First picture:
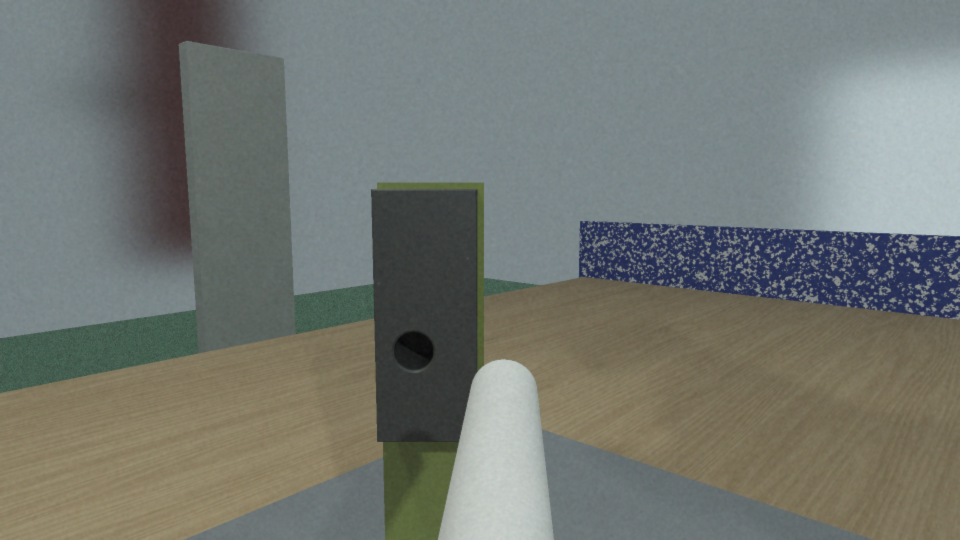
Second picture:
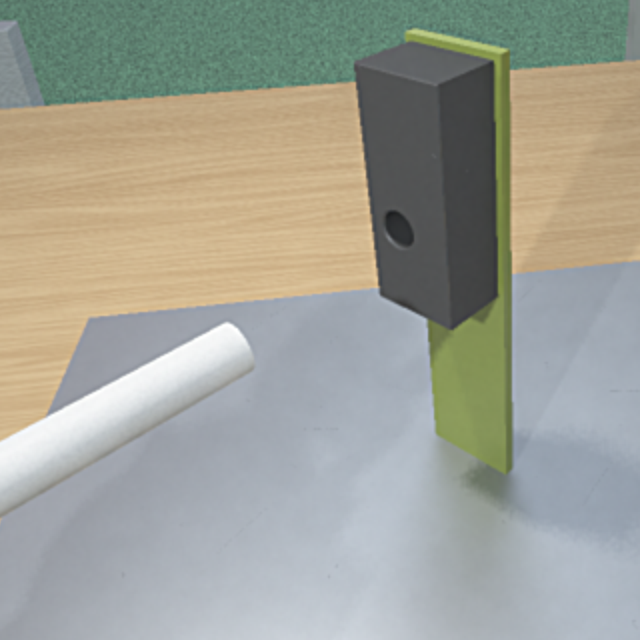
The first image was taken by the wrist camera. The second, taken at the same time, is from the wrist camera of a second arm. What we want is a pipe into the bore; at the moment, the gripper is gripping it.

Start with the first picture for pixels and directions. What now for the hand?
Swing the pipe's rear end 3° to the right, pivoting on its leading end. Move the pipe 30.2 mm to the left and 16.0 mm toward the bottom of the picture. Then slide it straight in.
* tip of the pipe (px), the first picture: (504, 391)
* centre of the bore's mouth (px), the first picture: (413, 351)
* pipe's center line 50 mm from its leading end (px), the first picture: (497, 515)
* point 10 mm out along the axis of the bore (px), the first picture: (410, 359)
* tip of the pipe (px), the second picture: (238, 347)
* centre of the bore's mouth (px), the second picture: (397, 230)
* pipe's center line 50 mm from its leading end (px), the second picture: (50, 451)
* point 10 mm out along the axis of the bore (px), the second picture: (378, 241)
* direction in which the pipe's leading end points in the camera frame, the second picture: [0.67, -0.42, 0.61]
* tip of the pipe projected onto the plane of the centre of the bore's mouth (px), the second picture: (458, 215)
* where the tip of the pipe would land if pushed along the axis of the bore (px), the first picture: (494, 309)
